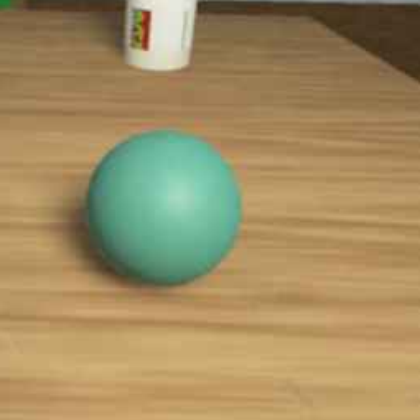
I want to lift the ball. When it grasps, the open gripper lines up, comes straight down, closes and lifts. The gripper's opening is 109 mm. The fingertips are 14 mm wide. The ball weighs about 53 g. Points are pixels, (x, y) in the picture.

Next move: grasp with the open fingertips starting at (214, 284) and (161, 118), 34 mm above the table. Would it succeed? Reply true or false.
true
